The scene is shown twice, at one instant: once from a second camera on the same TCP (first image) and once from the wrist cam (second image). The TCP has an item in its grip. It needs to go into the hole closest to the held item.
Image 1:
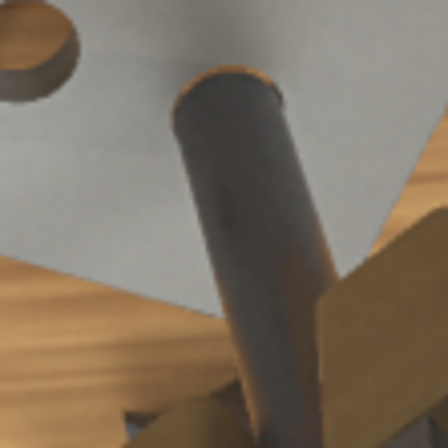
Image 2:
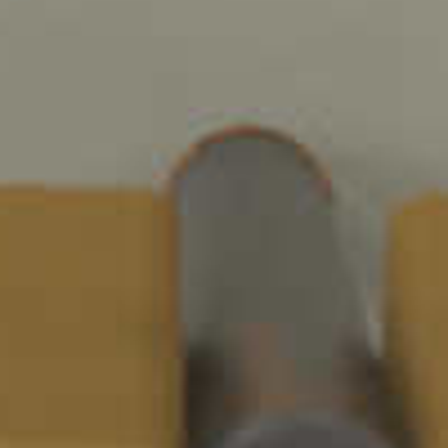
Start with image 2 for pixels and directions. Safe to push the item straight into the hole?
Yes. It's lined up and straight, so push it straight in.
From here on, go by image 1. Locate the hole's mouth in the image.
[228, 116]
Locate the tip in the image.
[227, 115]
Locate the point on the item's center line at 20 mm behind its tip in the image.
[281, 295]
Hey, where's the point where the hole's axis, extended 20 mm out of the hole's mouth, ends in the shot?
[282, 295]
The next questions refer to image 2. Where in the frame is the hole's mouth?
[247, 211]
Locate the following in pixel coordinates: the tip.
[247, 215]
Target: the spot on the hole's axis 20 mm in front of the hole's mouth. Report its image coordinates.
[265, 307]
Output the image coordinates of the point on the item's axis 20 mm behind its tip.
[265, 311]
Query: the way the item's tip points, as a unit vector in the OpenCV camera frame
[0.03, -0.17, 0.99]
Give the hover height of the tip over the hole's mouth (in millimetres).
0.2
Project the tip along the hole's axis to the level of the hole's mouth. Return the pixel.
[247, 214]
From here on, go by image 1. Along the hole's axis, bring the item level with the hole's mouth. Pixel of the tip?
[226, 114]
